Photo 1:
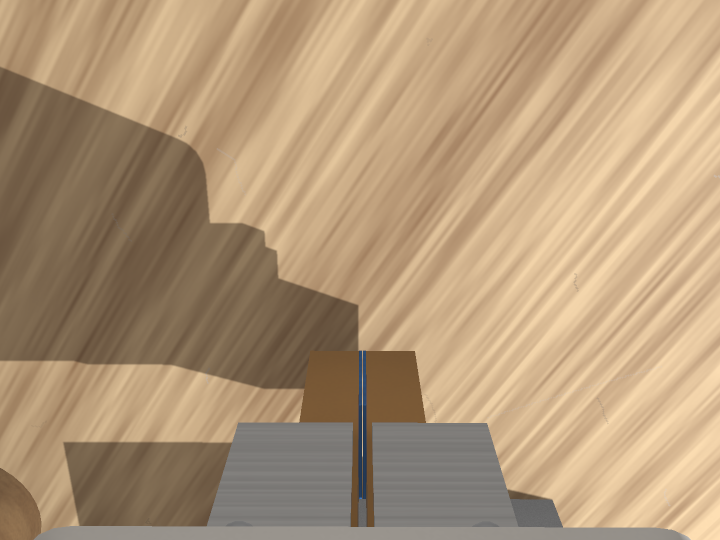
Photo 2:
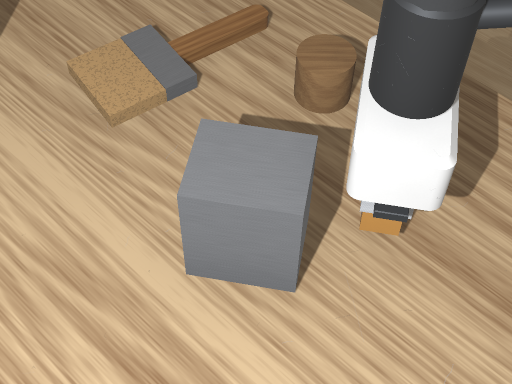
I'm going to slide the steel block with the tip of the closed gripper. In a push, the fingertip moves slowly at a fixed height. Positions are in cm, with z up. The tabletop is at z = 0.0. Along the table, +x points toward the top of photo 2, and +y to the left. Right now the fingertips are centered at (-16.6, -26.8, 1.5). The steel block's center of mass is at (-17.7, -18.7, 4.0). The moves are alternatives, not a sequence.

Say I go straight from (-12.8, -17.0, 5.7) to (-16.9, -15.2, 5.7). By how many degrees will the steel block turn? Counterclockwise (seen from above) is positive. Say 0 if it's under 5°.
39

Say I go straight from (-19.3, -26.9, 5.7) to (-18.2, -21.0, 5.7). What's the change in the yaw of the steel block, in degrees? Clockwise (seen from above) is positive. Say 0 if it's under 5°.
0

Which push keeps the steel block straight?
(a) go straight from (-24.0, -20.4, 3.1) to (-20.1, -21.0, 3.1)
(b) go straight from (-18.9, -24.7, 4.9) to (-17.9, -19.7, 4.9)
(b)
